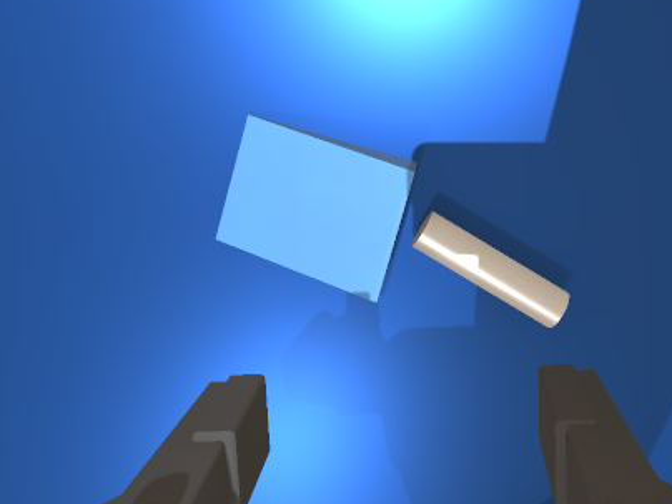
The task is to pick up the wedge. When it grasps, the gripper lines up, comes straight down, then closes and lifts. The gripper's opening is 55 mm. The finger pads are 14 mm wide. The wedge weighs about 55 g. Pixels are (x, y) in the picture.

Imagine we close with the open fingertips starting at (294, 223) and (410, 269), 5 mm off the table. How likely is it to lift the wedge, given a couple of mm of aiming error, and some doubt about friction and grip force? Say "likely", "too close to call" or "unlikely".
unlikely
